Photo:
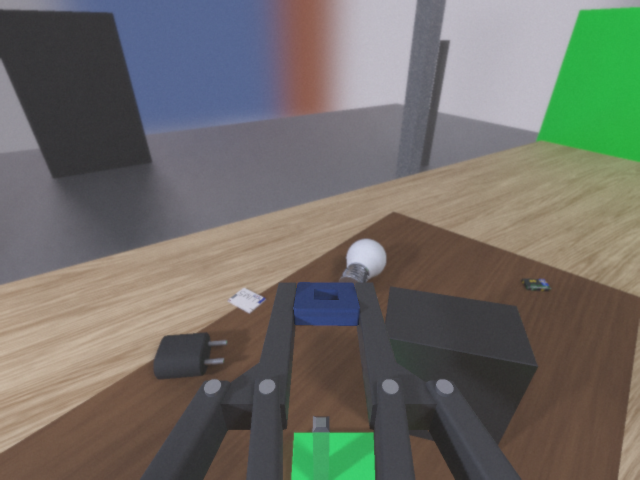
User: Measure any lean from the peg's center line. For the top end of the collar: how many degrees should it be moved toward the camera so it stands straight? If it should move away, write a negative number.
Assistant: +15.6°
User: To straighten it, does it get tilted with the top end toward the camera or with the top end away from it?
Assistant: Top toward
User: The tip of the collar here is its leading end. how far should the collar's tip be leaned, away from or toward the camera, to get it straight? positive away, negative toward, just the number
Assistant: +15.6°
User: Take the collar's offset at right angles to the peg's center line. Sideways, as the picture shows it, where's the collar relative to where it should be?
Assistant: Too far right
